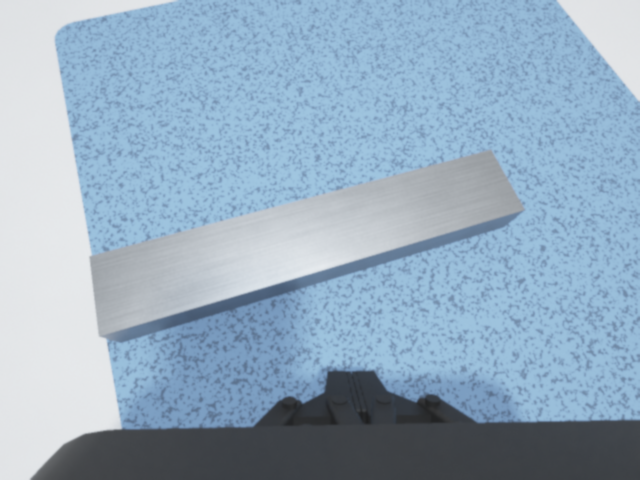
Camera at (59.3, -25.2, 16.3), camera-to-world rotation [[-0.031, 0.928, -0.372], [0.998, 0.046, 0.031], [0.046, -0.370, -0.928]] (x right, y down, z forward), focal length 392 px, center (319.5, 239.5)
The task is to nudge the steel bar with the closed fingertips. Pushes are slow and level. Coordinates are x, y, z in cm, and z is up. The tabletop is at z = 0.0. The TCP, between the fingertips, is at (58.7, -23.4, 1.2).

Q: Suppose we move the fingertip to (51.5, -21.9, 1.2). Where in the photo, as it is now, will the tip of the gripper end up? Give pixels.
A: (386, 206)

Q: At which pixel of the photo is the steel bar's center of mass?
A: (317, 240)

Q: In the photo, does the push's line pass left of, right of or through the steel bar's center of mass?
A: Right of it

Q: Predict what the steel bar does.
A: It slides, and turns counterclockwise by about 15° (seen from above).

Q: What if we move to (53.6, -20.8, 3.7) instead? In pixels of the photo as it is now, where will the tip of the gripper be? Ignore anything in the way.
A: (432, 230)

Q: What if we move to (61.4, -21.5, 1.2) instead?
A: (406, 466)

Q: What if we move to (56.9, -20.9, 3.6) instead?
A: (435, 322)

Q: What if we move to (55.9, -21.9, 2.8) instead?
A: (398, 298)
